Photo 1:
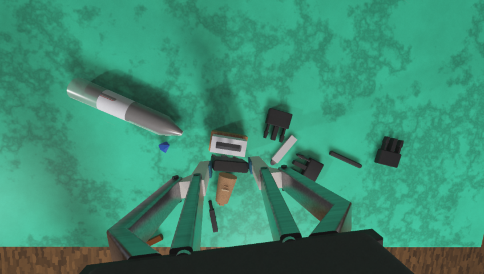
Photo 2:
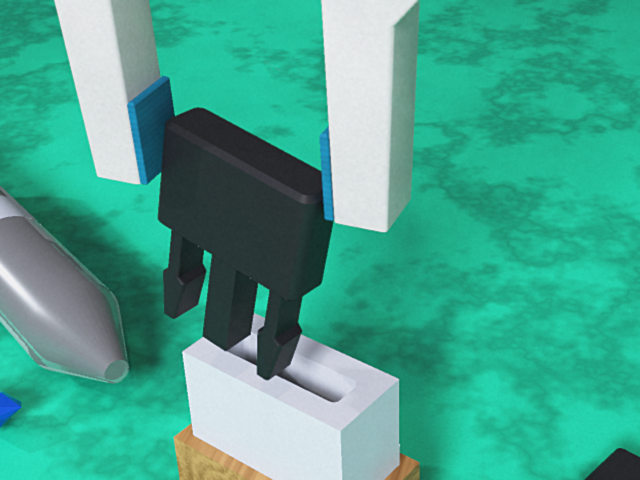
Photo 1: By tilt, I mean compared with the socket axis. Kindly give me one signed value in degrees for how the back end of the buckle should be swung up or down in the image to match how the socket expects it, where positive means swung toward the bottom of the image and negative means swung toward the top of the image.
+3°
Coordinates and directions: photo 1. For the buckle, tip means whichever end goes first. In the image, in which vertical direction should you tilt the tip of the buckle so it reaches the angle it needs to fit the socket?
Up
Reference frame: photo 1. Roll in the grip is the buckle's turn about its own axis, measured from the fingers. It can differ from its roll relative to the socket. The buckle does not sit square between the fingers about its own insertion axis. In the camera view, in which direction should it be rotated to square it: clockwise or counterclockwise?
Counterclockwise
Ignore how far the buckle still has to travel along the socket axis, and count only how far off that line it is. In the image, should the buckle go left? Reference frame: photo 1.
No
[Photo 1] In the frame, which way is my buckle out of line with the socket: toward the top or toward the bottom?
bottom
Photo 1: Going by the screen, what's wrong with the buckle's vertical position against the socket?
It's low
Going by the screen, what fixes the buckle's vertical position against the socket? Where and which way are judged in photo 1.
Bring it higher
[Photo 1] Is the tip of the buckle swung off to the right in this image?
No.
